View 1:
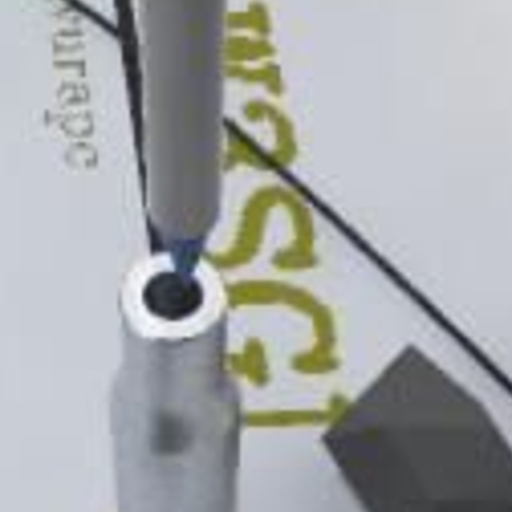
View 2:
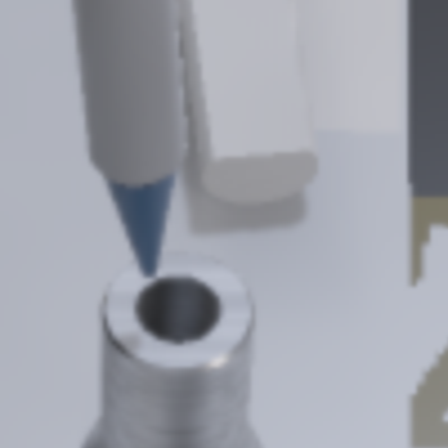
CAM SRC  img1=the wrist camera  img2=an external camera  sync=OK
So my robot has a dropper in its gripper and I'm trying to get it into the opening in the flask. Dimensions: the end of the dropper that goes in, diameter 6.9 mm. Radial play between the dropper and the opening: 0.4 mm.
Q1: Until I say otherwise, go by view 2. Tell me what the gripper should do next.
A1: Swing the dropper's rear end 4.4° to the right, pivoting on its leading end. Move the dropper 2.6 mm to the right and 1.2 mm away from the viewer. Then push it straight in.
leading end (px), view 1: [185, 281]
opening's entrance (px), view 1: [173, 295]
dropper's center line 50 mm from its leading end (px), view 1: [182, 16]
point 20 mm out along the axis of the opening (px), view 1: [171, 196]
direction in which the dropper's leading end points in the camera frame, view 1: [0.01, 0.37, 0.93]
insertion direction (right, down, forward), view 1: [0.01, 0.44, 0.90]
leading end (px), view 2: [149, 272]
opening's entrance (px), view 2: [178, 309]
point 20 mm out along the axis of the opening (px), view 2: [183, 160]
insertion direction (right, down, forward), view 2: [-0.03, 0.51, 0.86]
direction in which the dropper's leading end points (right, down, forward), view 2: [0.05, 0.52, 0.85]
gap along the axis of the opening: 6.6 mm
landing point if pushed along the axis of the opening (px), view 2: [148, 319]
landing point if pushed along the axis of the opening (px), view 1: [185, 311]
